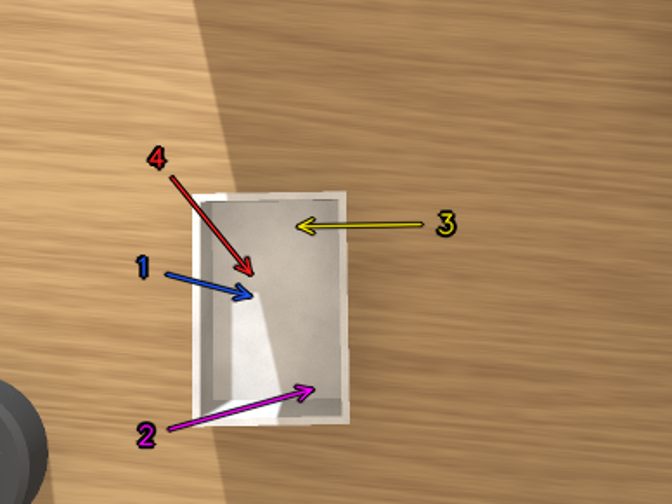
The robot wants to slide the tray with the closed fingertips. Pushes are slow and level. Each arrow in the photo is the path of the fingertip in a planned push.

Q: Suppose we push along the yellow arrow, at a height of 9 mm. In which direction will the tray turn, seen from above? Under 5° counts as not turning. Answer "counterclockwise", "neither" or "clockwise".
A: counterclockwise
